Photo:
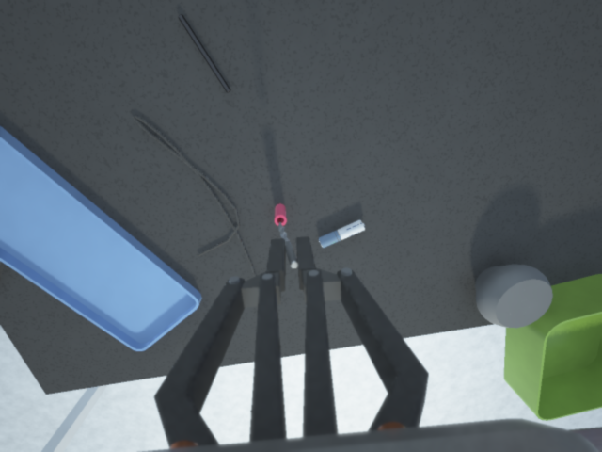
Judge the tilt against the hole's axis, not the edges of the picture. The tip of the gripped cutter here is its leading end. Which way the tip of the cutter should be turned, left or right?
It should be turned to the right.

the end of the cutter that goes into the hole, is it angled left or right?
left
